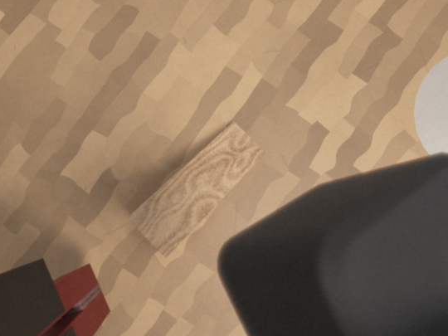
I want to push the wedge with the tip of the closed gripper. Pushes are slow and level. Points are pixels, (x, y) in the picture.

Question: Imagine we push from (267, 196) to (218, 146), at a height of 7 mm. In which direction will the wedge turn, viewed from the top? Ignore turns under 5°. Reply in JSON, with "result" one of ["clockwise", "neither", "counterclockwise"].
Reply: {"result": "counterclockwise"}
